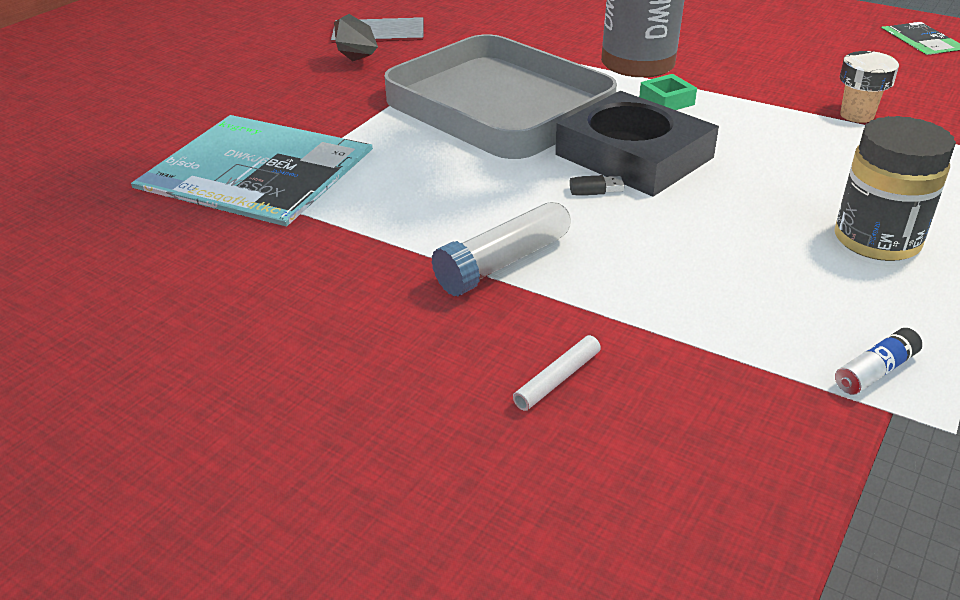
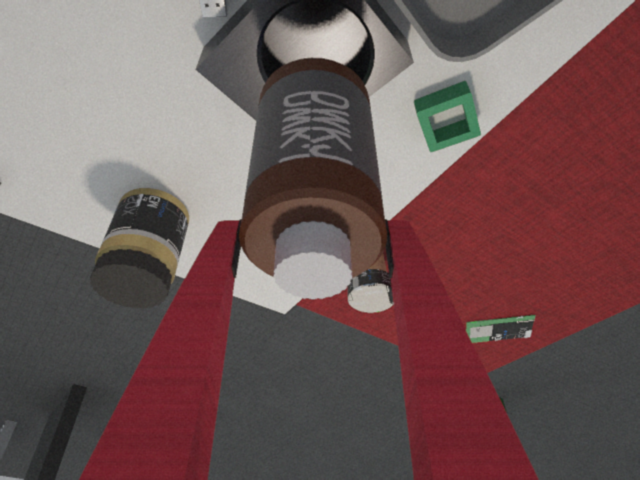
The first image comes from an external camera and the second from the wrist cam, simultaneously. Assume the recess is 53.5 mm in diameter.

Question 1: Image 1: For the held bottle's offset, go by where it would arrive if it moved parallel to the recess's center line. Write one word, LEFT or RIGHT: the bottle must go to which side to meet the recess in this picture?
LEFT
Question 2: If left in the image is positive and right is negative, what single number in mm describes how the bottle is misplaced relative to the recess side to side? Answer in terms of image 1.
-1.3 mm
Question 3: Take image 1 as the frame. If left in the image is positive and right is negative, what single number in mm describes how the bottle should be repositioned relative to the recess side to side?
+1.3 mm
